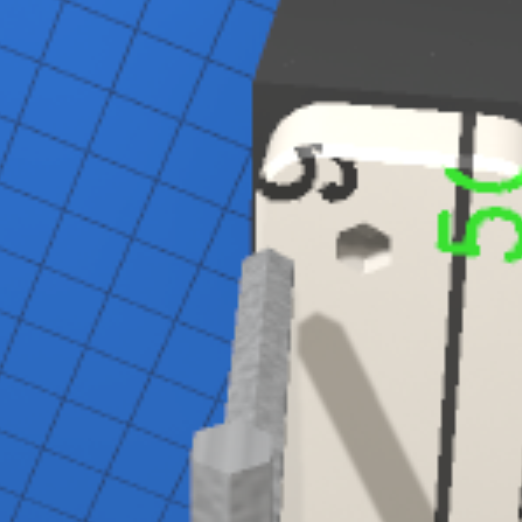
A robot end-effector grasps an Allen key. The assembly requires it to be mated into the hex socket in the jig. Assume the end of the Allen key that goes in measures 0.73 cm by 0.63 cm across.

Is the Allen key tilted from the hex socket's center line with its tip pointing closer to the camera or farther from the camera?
Farther
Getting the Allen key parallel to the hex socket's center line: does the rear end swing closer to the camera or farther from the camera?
Farther
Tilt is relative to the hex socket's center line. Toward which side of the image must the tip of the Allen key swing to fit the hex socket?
Right
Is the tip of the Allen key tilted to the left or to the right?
The tip is tilted to the left.
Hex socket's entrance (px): (363, 248)
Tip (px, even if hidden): (268, 271)
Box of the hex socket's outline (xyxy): [336, 223, 391, 273]
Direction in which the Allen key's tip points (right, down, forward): [0.03, -0.32, 0.95]
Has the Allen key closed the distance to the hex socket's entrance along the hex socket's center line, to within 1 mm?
No
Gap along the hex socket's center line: 7.9 mm
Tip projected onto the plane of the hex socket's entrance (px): (277, 237)
